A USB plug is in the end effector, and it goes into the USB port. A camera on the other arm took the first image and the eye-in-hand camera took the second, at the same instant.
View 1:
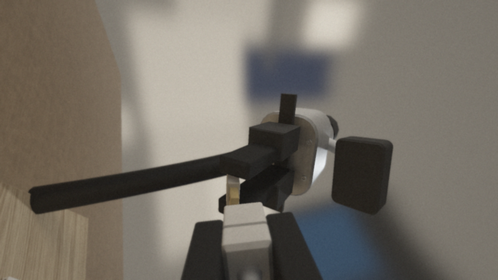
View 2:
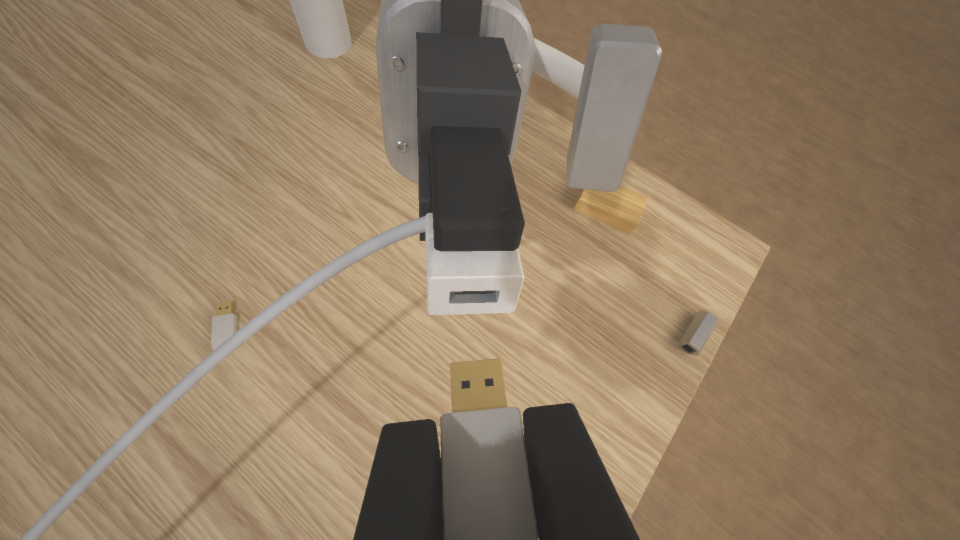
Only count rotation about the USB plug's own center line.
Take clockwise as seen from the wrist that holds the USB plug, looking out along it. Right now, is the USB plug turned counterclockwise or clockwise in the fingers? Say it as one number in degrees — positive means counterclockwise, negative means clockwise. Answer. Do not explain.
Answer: 0.0

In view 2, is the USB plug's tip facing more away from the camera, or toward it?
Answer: Away

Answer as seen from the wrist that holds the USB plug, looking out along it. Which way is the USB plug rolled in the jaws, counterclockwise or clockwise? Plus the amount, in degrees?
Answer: 0.0 deg
